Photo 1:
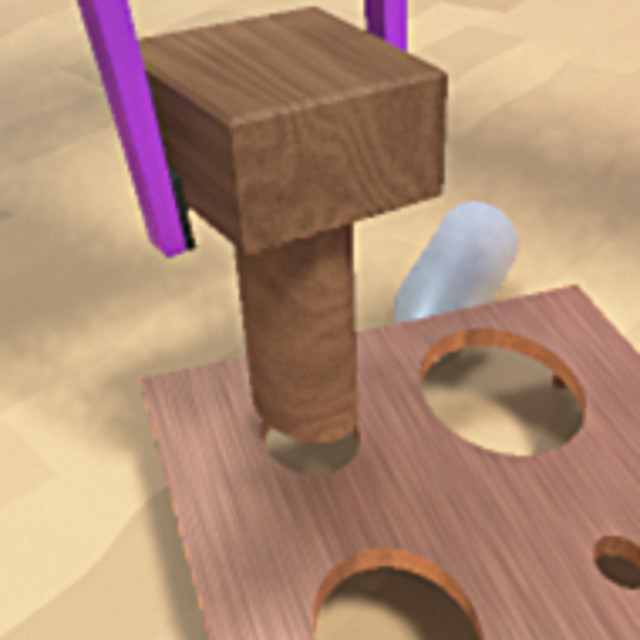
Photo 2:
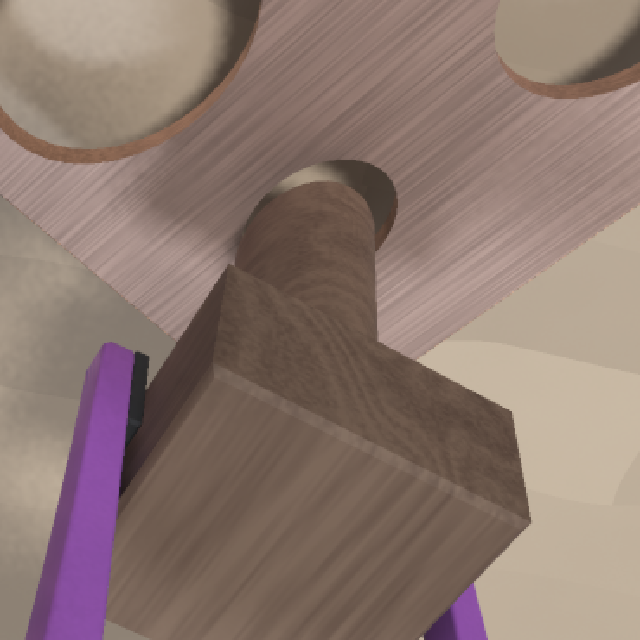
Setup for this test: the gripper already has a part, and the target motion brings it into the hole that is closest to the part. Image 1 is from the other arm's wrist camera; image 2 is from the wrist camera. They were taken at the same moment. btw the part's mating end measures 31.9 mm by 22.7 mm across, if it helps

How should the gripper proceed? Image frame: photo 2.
Swing the part's rear end 2.2° right and 2.2° away from the camera, pivoting on its tip. Turn it 16.9° clockwise, as seen from its rear end. Move the part 2.8 mm right and 2.2 mm towards the camera. Then push it straight in.

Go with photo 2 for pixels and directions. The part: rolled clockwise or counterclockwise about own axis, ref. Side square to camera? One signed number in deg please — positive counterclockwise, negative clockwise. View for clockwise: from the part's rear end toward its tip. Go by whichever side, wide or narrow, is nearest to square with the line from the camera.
-27.4
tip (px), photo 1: (304, 404)
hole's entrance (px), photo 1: (310, 432)
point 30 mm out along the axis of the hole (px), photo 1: (295, 326)
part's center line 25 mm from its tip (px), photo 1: (297, 313)
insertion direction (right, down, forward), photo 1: [0.02, 0.69, 0.72]
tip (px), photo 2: (303, 255)
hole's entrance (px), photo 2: (318, 227)
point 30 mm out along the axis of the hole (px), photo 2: (320, 321)
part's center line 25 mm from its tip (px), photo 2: (298, 331)
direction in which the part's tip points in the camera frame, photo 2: [0.07, -0.56, 0.83]
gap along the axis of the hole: 5.9 mm
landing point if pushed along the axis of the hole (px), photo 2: (302, 238)
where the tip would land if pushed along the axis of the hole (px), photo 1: (307, 423)
